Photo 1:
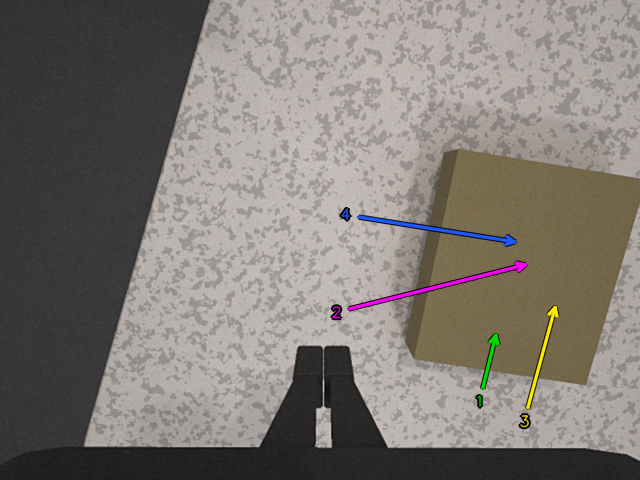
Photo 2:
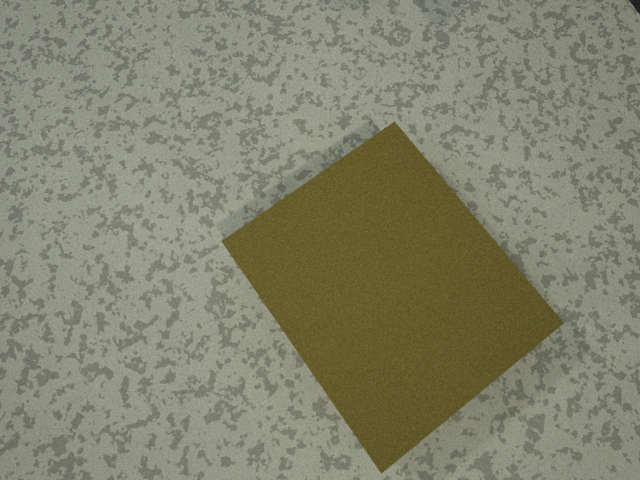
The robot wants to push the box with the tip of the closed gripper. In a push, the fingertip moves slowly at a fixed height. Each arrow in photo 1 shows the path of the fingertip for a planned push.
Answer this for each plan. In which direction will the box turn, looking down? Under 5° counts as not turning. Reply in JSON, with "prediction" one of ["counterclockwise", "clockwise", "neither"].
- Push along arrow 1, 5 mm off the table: {"prediction": "neither"}
